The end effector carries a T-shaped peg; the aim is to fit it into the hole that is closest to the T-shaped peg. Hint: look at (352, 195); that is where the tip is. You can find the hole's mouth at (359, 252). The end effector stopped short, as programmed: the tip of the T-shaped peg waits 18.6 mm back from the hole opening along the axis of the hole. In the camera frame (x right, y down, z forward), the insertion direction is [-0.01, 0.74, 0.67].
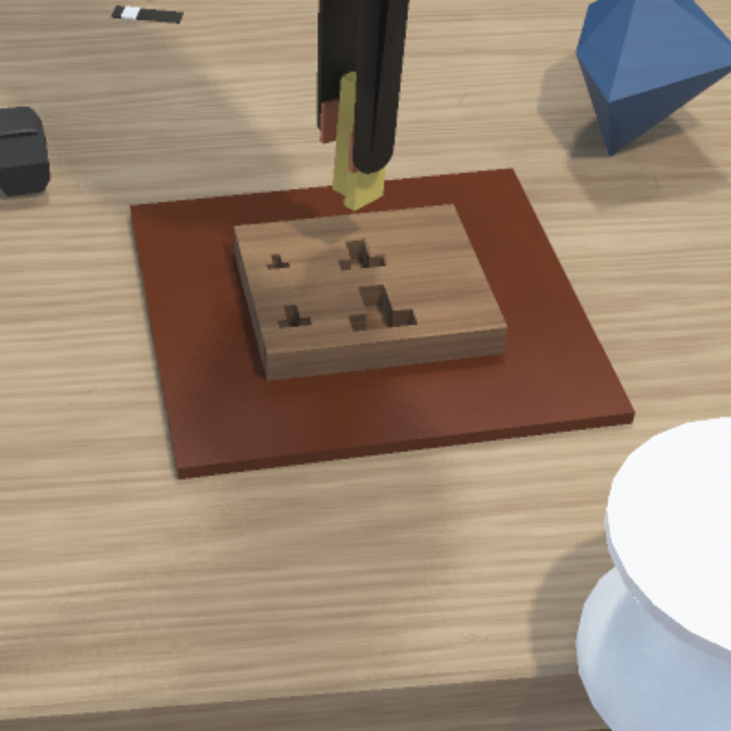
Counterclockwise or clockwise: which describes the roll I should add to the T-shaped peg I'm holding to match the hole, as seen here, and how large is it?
Clockwise, 35°.
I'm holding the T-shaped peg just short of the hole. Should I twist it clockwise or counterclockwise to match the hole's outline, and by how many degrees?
Clockwise, 35 degrees.
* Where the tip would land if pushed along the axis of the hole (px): (350, 243)
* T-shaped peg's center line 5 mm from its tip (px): (354, 181)
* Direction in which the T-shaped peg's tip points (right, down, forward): [-0.05, 0.79, 0.61]
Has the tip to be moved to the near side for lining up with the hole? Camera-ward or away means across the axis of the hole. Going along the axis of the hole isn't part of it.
Yes
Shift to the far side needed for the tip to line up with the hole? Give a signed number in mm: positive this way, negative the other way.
-4.7
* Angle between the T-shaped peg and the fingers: 5°
